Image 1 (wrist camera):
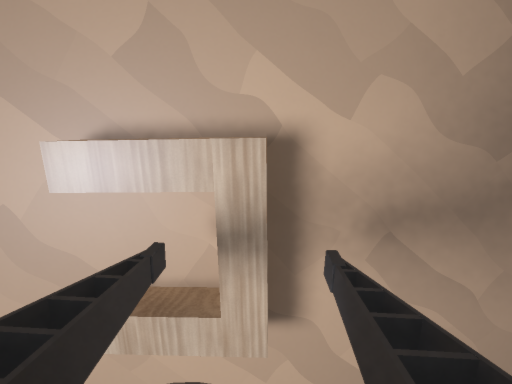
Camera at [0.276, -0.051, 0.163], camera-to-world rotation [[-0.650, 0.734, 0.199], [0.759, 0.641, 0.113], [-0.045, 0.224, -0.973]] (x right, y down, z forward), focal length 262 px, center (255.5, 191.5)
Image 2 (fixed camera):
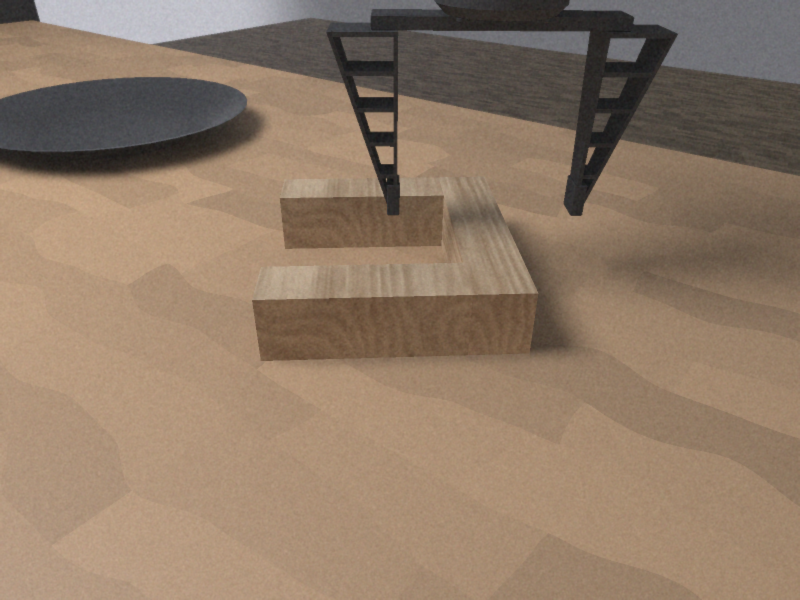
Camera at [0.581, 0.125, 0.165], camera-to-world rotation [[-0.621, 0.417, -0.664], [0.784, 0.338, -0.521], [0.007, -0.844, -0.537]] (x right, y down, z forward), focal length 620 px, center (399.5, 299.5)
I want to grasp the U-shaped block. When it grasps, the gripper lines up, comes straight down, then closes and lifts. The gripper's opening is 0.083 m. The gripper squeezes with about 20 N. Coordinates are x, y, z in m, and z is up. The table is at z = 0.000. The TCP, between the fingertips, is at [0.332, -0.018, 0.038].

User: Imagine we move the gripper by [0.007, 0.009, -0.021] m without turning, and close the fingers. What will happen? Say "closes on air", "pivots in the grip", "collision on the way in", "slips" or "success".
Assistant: success

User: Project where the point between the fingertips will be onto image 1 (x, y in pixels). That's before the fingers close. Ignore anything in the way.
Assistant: [251, 259]
